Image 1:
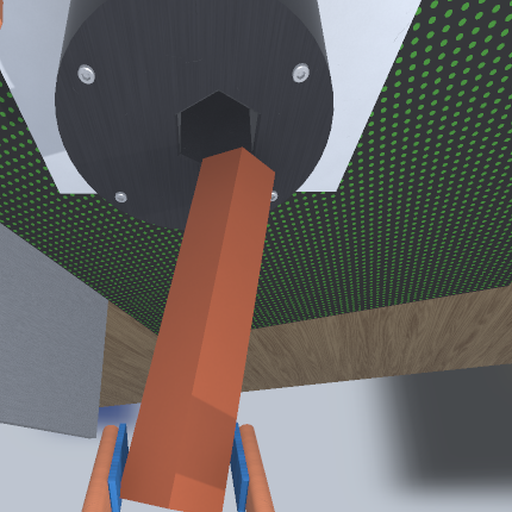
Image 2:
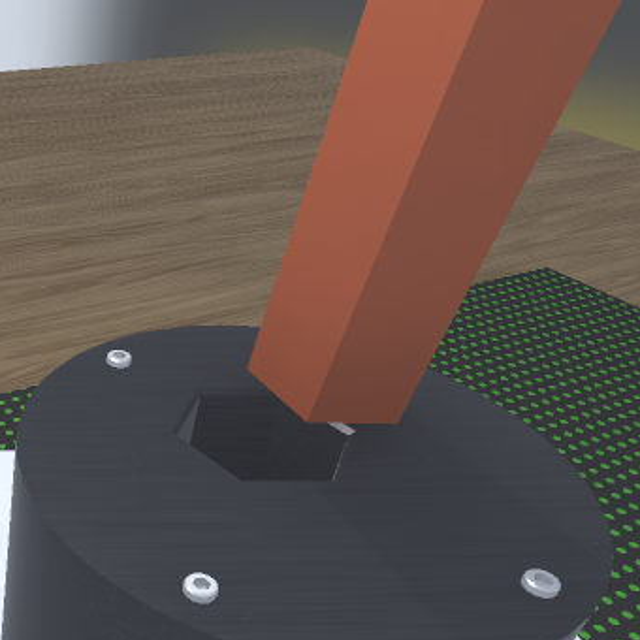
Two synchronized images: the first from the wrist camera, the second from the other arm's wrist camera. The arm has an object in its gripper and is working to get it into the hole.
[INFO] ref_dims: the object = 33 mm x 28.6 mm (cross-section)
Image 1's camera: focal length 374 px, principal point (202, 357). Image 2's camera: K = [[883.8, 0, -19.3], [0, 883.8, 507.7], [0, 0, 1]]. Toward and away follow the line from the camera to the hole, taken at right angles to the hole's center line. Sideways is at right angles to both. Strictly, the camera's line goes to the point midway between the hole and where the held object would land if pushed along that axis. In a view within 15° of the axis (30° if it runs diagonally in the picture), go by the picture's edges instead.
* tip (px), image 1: (236, 182)
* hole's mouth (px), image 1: (216, 136)
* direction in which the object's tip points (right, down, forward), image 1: [0.18, -0.92, 0.35]
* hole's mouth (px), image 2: (264, 431)
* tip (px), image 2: (332, 370)
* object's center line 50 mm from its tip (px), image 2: (440, 115)
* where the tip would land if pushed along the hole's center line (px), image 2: (320, 408)
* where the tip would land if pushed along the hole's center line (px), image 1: (235, 166)

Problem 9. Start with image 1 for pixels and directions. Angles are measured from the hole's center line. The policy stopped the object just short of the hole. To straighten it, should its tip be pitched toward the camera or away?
Its tip should be pitched toward the camera.

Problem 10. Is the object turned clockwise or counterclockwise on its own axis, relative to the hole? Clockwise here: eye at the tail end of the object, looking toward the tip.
clockwise

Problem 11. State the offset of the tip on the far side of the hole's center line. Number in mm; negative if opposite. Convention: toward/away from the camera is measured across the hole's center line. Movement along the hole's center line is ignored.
+15

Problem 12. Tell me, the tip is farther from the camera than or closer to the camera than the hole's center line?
farther

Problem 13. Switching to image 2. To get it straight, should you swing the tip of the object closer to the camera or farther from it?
closer

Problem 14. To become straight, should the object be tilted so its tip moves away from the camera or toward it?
It should be tilted so its tip moves toward the camera.

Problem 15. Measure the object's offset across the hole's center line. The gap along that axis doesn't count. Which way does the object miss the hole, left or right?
right
